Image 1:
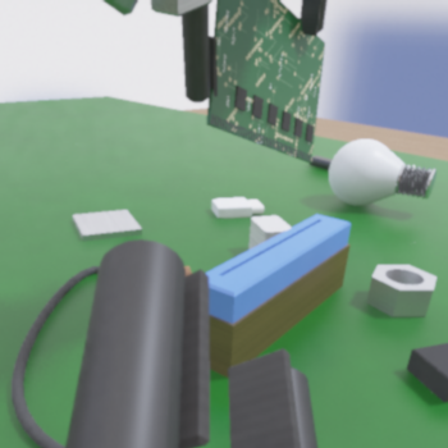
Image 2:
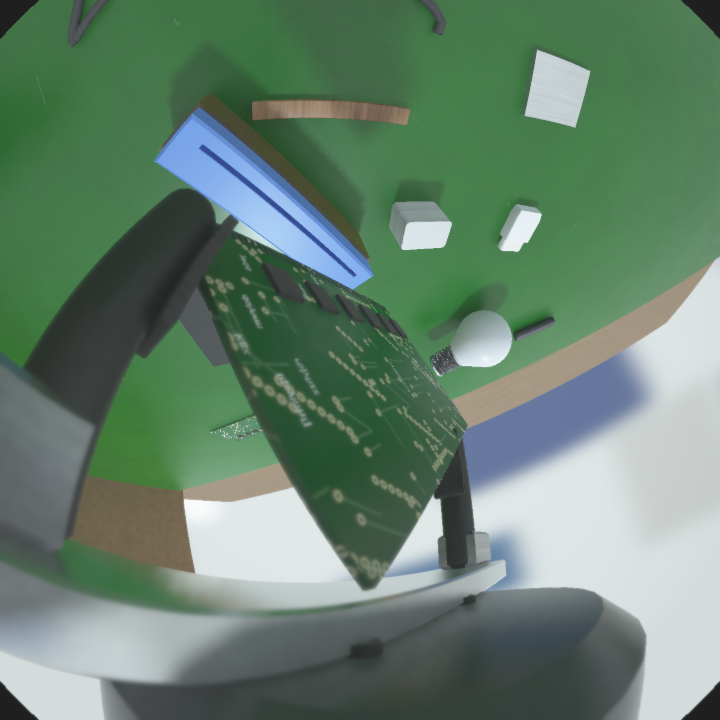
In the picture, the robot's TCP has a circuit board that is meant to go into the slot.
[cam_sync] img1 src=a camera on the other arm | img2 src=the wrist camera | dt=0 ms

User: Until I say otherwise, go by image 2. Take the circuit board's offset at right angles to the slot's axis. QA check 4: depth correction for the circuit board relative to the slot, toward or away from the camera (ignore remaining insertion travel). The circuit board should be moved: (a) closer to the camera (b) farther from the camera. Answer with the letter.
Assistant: b

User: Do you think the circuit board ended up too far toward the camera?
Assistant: Yes

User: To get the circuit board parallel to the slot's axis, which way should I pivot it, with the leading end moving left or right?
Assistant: right

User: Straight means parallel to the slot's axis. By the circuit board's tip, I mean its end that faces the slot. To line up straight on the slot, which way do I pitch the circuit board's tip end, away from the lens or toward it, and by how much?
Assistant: Away from the lens, 11°

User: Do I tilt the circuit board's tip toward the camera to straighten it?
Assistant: No.

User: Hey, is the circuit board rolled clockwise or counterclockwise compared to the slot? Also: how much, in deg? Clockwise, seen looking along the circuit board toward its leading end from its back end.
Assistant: counterclockwise, 1 degree
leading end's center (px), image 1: (268, 147)
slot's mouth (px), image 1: (277, 243)
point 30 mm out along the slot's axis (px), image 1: (283, 184)
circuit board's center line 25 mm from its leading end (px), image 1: (273, 90)
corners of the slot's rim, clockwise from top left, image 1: (221, 272), (317, 220), (320, 221), (225, 274)
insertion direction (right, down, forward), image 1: [-0.03, 0.87, 0.49]
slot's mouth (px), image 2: (291, 219)
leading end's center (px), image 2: (324, 277)
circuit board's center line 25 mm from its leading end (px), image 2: (370, 344)
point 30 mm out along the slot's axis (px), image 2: (299, 264)
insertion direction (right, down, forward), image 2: [-0.25, -0.84, 0.48]
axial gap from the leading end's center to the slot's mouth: 46.1 mm
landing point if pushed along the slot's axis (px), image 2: (304, 202)
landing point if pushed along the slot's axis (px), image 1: (259, 240)
